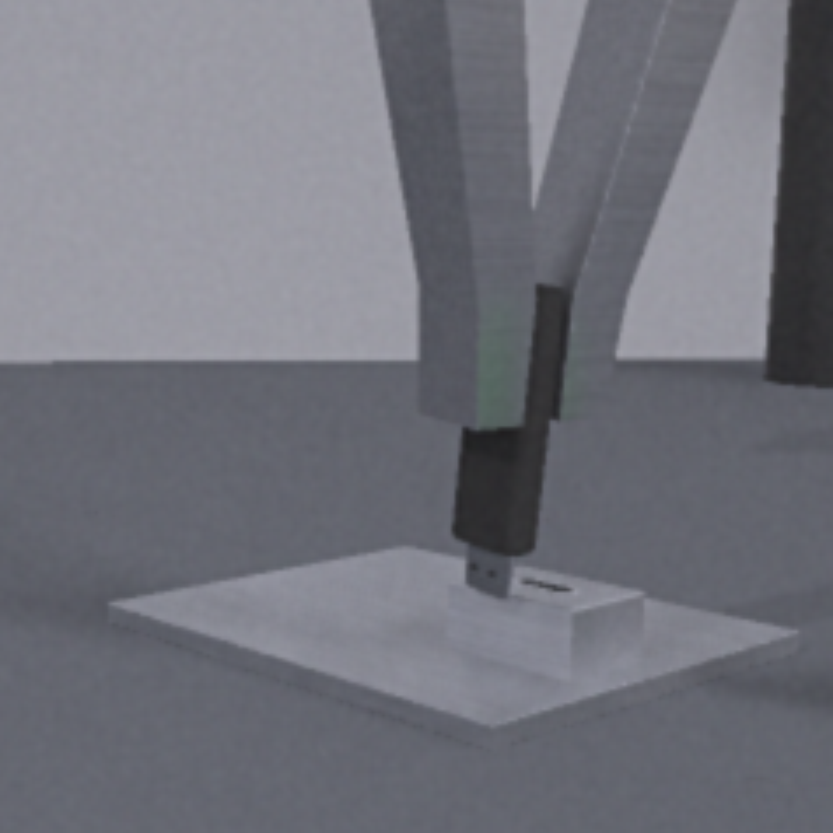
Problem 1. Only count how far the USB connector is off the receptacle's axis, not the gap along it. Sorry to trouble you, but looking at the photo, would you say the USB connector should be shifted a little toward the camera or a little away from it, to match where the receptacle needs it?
away
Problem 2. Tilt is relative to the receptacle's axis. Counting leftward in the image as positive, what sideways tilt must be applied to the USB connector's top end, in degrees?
4°
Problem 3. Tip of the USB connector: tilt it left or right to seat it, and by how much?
Right by 4°
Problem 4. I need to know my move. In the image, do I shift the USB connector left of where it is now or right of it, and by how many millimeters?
Right of it, 8.0 mm
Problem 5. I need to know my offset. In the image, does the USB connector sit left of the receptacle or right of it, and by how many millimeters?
Left of it, 8.0 mm
